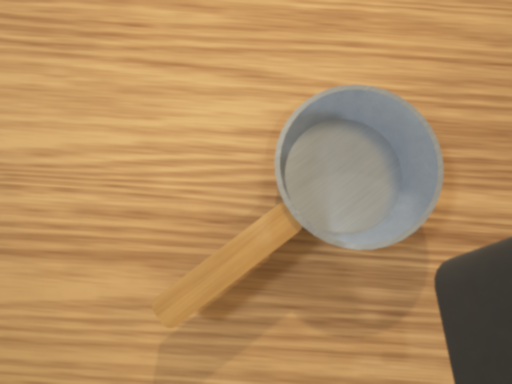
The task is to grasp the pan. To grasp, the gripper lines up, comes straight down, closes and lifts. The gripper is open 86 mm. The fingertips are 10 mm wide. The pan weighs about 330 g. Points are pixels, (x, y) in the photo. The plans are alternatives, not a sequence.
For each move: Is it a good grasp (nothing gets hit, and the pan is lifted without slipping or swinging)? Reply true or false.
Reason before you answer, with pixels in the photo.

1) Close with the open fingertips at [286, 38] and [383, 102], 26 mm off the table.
Way in: a finger hits the pan at [390, 97].
Answer: false

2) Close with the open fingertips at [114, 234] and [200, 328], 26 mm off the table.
Way in: clear.
The fingers overlap it by 13 mm from their tips.
Width at the pads: 23 mm
Once gripped, the pads press on it about 10° from head-on.
Weight: about 330 g
Center of mass: [337, 179], 141 mm horizontally from the middle of where it's gripped
That's more twist than the pads can resist.
Answer: false
